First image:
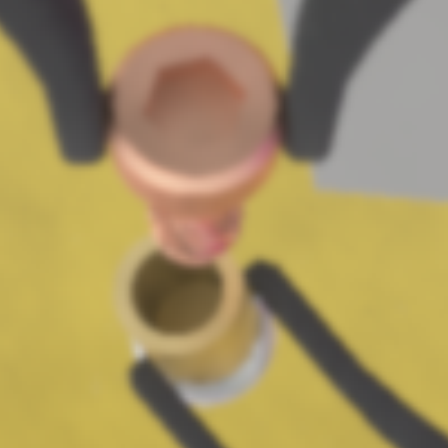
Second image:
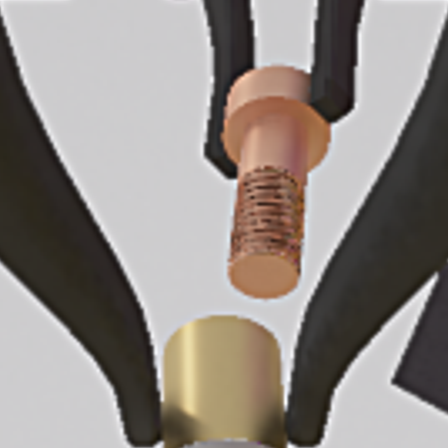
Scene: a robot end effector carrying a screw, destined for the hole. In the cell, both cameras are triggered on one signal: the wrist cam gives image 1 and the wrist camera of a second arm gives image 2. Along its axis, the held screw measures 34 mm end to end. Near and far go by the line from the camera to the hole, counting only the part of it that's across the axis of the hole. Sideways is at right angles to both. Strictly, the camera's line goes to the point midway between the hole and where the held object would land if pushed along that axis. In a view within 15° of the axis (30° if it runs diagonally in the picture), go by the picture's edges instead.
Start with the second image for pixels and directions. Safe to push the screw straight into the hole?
No. Tilt the screw's back end 7 deg to the left and 4 deg further from the camera, pivoting on its leading end. Shift the screw 5.8 mm to the left and 0.5 mm nearer to the camera. Then slide it straight in.
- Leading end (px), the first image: [196, 219]
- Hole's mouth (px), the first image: [176, 289]
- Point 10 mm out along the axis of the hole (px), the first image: [162, 267]
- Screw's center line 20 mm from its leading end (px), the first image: [195, 156]
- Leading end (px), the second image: [263, 277]
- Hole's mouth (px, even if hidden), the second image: [222, 356]
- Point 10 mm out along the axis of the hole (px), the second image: [220, 299]
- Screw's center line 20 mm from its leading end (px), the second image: [273, 170]
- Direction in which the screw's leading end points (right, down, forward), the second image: [-0.09, 0.86, -0.50]
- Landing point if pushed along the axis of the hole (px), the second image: [268, 356]
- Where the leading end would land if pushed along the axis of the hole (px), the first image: [213, 255]
